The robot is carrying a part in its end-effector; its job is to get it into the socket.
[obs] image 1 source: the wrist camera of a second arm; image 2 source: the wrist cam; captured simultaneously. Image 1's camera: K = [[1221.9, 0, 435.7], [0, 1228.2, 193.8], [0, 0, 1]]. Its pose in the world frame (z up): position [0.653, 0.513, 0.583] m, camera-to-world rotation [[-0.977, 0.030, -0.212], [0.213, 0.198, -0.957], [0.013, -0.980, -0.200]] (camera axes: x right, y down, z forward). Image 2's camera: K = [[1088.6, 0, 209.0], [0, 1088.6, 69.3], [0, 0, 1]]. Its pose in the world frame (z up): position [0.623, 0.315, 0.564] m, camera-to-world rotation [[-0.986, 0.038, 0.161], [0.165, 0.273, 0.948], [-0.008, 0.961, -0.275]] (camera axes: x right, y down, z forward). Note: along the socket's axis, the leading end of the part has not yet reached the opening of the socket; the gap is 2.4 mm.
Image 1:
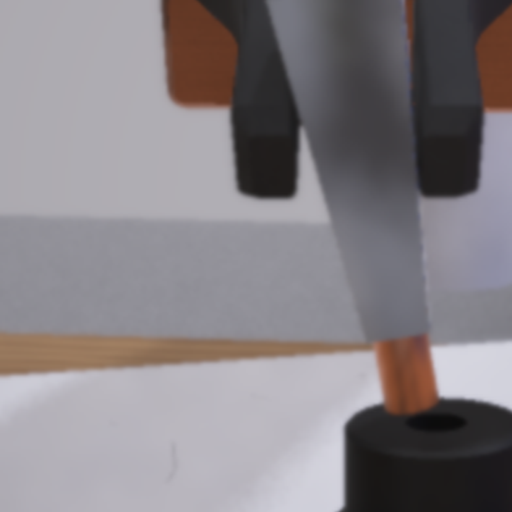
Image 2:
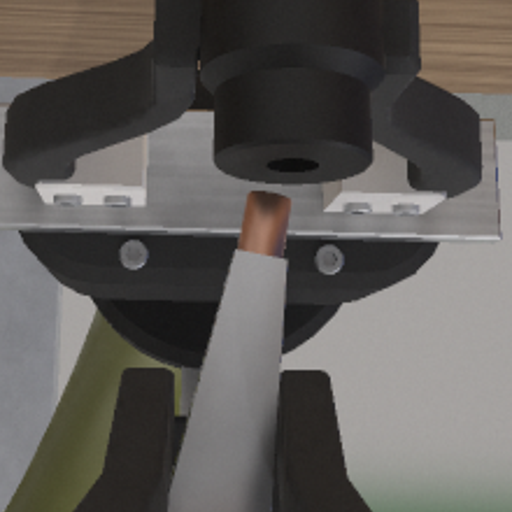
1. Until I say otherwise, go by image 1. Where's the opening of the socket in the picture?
(436, 422)
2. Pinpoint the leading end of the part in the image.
(412, 405)
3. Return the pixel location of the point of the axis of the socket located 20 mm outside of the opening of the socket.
(436, 182)
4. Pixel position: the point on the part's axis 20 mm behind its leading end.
(368, 160)
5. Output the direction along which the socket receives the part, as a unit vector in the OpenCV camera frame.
[0.00, 0.99, 0.12]
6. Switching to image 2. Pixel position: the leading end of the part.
(269, 197)
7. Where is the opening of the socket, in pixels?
(292, 165)
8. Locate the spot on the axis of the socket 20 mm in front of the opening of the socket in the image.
(295, 378)
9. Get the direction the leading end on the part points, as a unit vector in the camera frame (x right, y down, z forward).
[0.19, -0.92, 0.34]
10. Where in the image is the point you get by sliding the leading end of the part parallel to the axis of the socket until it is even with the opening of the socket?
(269, 173)
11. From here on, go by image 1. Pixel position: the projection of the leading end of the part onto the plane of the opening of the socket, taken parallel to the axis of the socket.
(412, 434)
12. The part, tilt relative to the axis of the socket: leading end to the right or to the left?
right
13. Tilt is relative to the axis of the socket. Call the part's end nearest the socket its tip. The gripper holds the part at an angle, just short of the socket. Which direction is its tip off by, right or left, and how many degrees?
Right, 10 degrees
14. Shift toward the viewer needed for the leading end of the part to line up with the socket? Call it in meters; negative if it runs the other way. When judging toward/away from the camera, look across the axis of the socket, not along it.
-0.0032
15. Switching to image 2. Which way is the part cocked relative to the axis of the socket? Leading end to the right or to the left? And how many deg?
10° right
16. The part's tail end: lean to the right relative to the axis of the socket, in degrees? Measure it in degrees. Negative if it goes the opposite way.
-10
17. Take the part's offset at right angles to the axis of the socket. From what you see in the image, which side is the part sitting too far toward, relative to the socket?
The left
